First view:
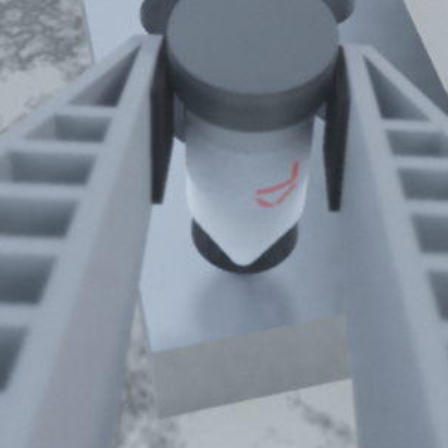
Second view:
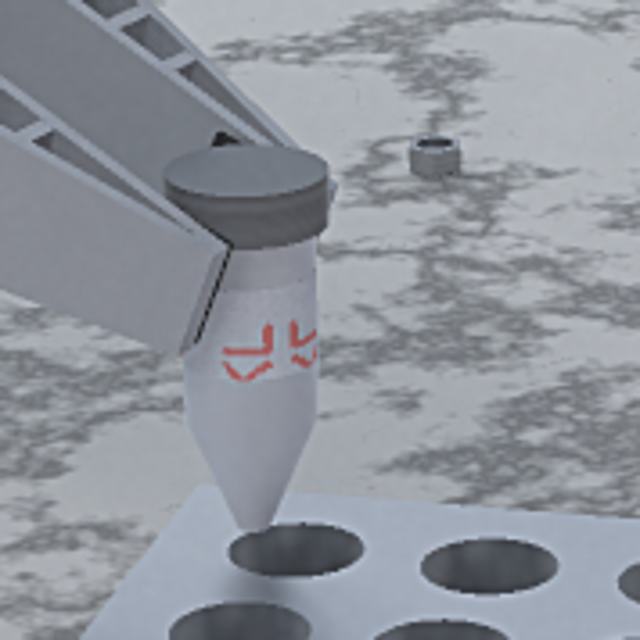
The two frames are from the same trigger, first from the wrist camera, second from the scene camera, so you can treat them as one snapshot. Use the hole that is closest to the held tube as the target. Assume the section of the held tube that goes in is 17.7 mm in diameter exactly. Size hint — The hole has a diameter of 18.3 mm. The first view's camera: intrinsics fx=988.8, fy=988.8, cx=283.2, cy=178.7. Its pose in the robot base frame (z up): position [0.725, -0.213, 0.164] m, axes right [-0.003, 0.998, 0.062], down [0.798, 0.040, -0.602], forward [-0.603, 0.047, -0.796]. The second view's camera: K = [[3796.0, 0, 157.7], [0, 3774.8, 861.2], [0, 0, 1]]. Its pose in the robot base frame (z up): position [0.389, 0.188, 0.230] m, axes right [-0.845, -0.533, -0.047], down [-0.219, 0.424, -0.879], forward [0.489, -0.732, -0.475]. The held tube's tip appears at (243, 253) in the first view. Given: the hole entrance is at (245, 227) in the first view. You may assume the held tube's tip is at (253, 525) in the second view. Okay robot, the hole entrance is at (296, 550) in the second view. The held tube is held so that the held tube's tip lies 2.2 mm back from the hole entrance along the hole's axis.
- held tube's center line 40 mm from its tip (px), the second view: (247, 242)
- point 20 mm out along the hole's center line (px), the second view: (291, 410)
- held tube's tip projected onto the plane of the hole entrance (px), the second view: (254, 540)
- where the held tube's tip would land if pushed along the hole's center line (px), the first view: (243, 260)

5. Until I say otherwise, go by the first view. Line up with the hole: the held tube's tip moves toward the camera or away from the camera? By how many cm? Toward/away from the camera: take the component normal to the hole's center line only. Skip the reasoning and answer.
away, 0.66 cm

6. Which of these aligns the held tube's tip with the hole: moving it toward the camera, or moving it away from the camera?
away
